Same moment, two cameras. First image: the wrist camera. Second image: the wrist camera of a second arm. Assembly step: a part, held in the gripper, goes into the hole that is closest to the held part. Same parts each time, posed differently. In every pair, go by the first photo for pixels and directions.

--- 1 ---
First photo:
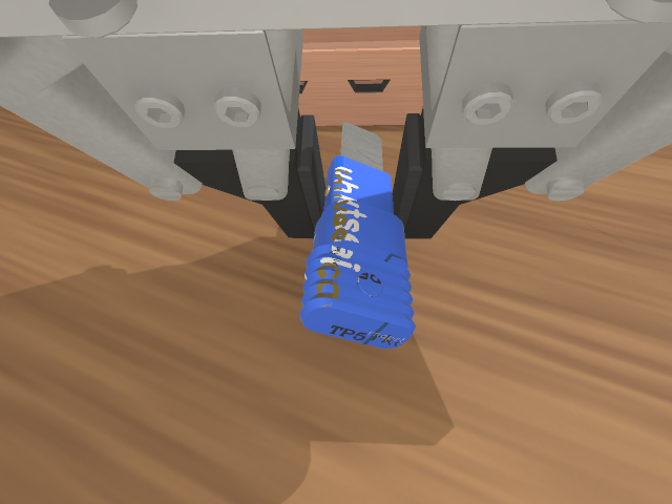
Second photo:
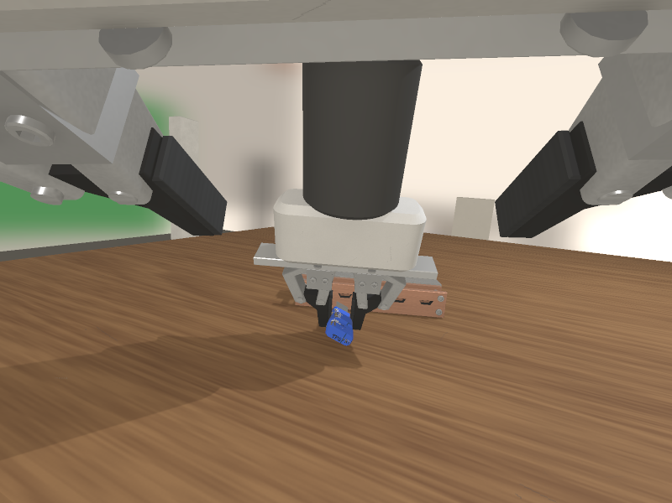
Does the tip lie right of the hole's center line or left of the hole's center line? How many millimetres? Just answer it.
2.6 mm left
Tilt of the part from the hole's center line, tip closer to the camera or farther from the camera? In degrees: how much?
0.0°
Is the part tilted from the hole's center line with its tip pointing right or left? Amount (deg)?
0.0°
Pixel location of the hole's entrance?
(368, 86)

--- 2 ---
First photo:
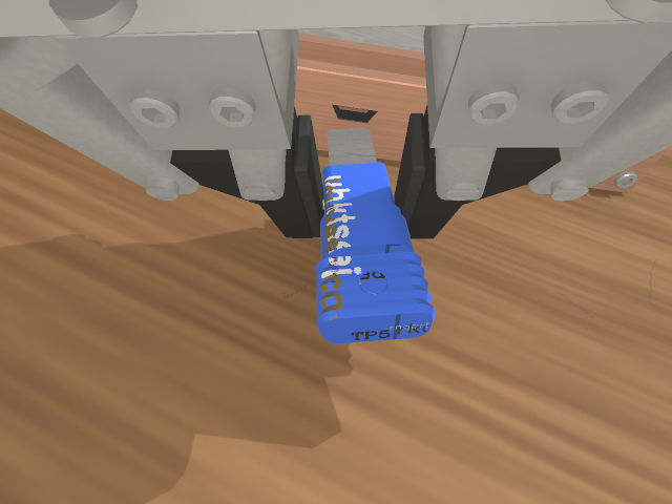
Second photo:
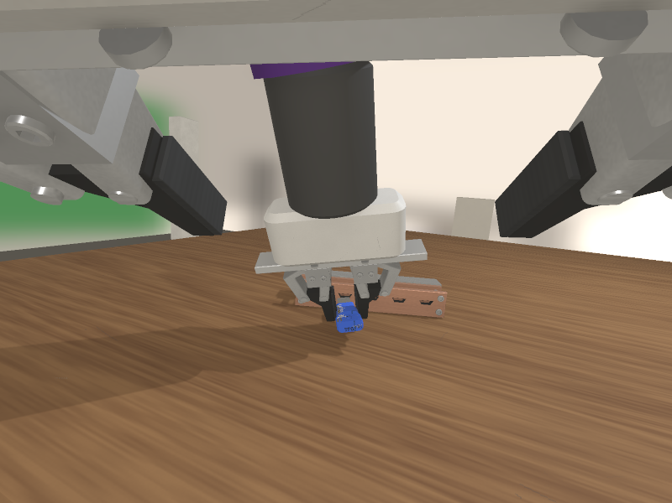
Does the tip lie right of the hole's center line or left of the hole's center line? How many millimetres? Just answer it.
1.4 mm left
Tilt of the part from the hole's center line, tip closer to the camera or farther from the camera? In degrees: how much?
0.6° closer
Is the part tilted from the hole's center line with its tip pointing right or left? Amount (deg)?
6.2° left
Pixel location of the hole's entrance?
(353, 114)

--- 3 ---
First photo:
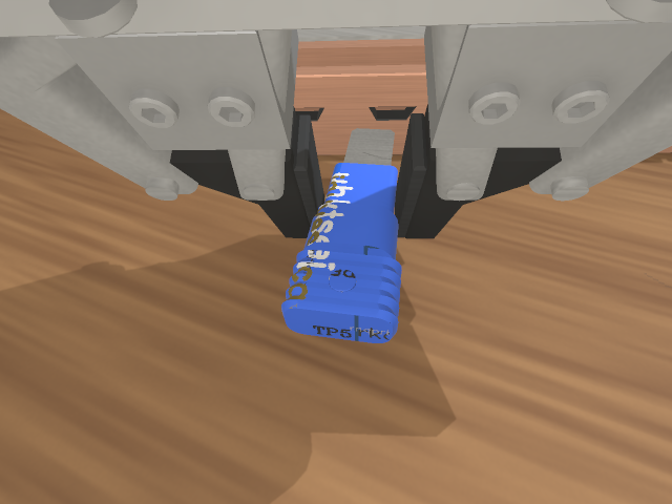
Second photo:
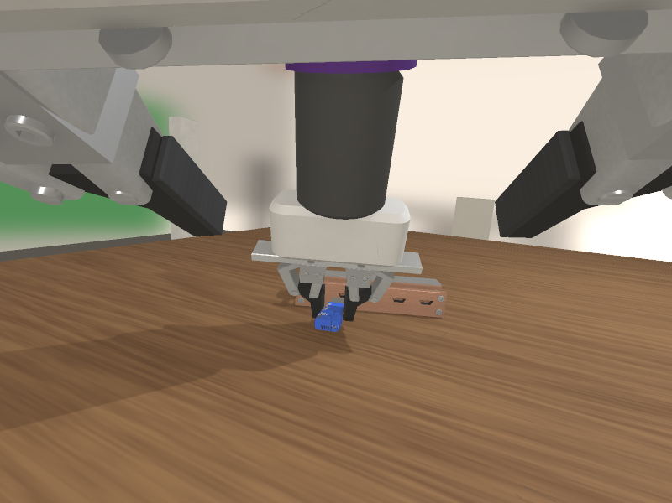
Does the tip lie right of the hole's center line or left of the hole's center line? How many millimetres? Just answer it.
5.2 mm left
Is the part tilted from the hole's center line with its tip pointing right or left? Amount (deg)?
6.8° right
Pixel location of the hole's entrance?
(391, 113)

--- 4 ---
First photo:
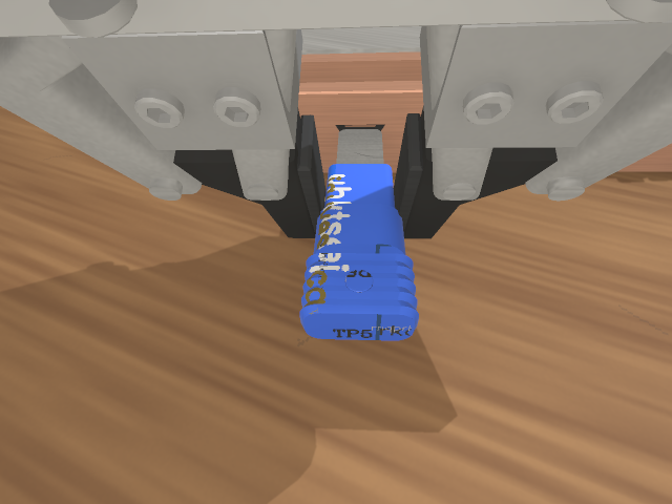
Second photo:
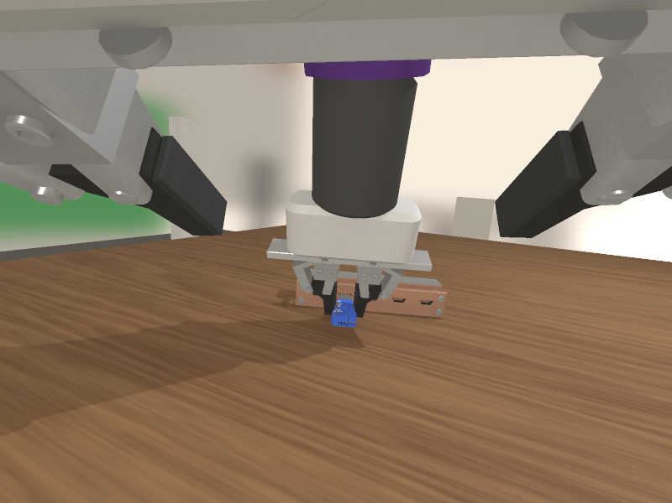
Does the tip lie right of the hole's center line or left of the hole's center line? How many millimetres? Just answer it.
0.0 mm
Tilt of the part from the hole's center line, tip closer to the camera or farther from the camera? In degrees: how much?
0.0°
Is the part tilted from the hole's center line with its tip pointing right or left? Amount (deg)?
0.0°
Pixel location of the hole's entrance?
(360, 131)

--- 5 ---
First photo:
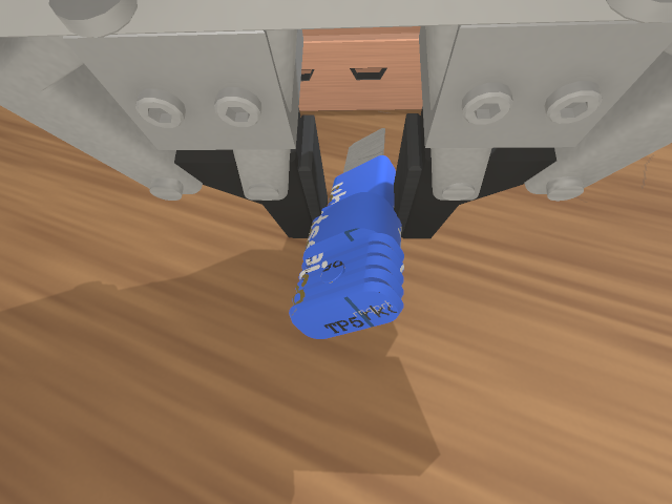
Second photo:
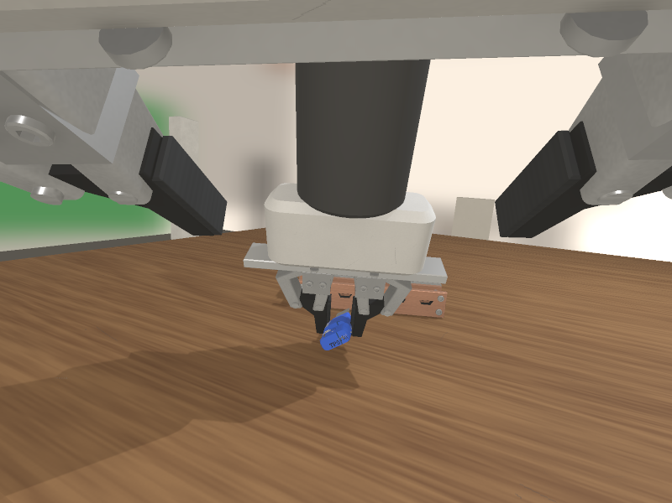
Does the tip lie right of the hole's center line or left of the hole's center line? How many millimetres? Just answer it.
0.0 mm
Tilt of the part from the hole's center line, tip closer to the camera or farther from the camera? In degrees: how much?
4.3° farther
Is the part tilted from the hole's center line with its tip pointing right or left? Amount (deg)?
4.9° right
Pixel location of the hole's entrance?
(368, 74)
